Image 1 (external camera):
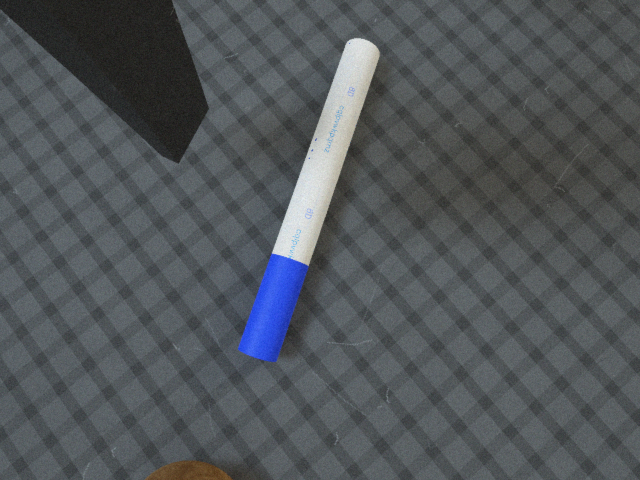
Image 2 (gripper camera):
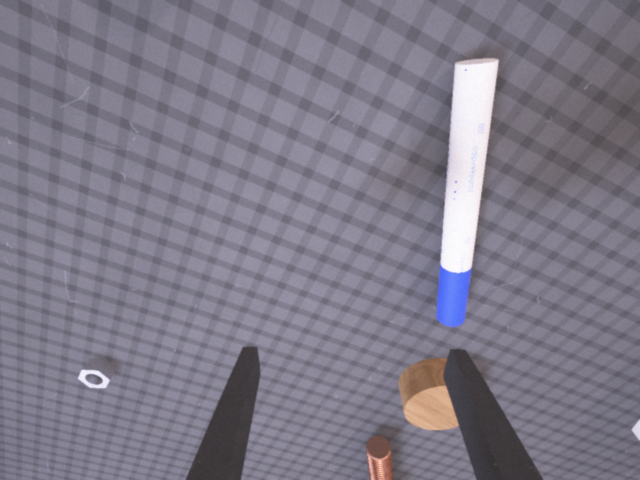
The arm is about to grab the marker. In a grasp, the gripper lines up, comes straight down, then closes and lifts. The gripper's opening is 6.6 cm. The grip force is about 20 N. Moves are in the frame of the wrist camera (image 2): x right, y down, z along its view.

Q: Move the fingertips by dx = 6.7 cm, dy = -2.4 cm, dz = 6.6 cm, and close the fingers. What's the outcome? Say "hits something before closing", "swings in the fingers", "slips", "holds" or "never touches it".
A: slips

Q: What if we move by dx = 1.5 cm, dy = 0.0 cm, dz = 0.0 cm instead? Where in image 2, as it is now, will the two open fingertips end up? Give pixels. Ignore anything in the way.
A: [300, 358] and [488, 361]

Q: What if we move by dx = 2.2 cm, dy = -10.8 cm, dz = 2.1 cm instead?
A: [322, 80] and [482, 80]
